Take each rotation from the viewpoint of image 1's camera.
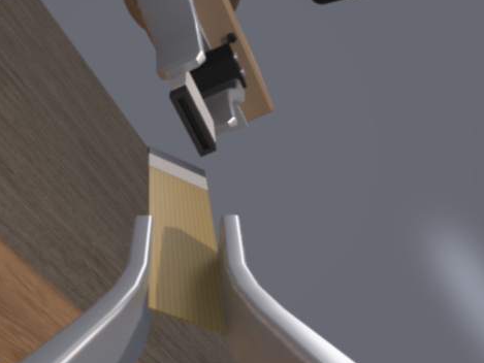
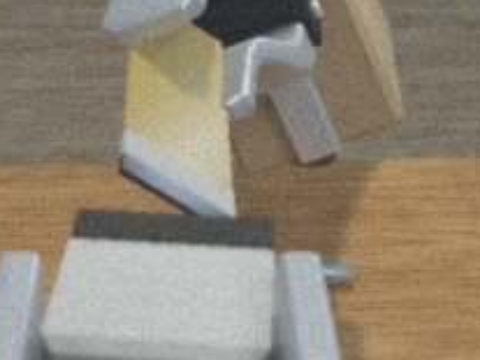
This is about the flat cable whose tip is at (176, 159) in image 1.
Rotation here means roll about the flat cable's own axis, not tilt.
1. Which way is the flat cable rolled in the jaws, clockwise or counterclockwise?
clockwise
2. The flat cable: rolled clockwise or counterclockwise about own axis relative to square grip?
clockwise
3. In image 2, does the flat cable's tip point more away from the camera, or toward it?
toward
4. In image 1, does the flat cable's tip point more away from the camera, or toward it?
away
